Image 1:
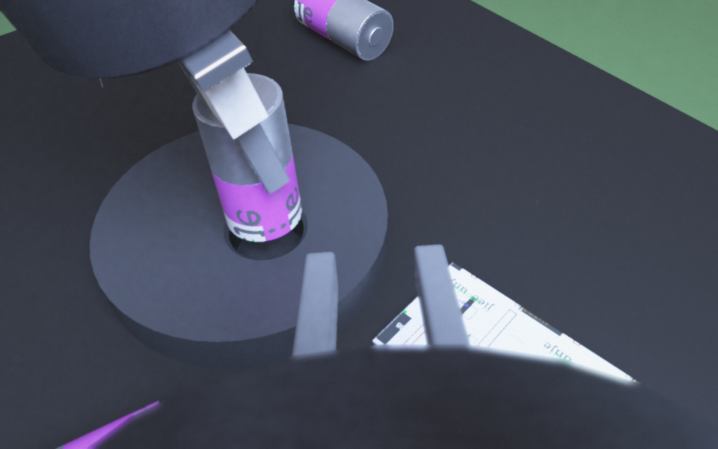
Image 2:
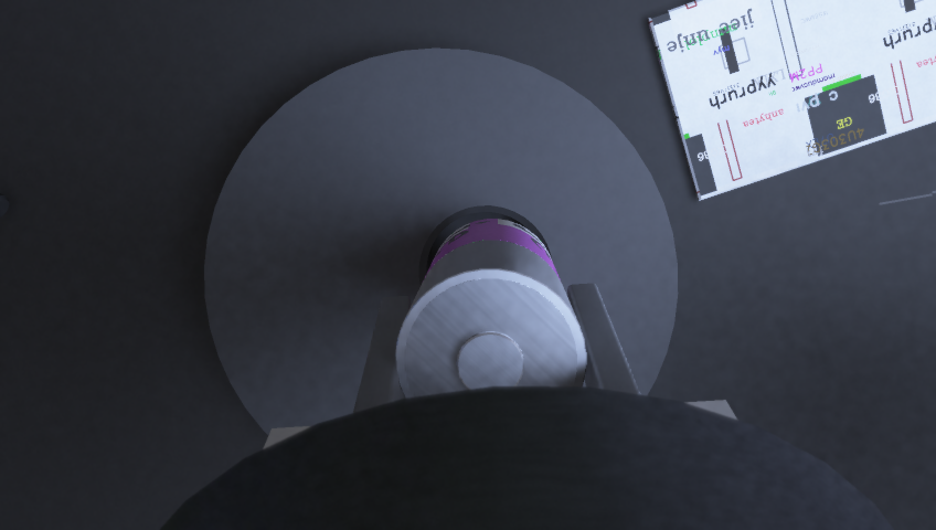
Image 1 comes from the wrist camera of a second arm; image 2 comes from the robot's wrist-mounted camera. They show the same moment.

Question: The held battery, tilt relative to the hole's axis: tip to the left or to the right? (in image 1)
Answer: right
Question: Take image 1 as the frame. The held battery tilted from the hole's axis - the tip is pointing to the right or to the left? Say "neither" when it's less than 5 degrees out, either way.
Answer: neither
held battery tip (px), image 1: (264,213)
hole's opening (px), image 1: (265,227)
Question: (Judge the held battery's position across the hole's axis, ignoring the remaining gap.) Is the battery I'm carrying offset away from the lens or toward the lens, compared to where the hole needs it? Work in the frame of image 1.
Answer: It's offset toward the lens.
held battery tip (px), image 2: (492,280)
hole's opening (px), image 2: (485,272)
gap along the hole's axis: 11 mm
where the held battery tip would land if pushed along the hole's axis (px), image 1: (267,229)
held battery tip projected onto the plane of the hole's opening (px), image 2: (491,272)
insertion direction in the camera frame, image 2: [0.01, -0.19, 0.98]
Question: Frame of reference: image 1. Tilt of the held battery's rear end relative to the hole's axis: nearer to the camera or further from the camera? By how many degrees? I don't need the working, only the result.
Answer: further, 1.2 degrees
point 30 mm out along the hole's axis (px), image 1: (256,179)
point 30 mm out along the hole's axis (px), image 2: (487,298)
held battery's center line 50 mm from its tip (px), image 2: (491,341)
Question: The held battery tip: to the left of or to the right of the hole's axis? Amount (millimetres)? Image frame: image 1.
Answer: right, 1 mm
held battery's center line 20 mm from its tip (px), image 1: (256,180)
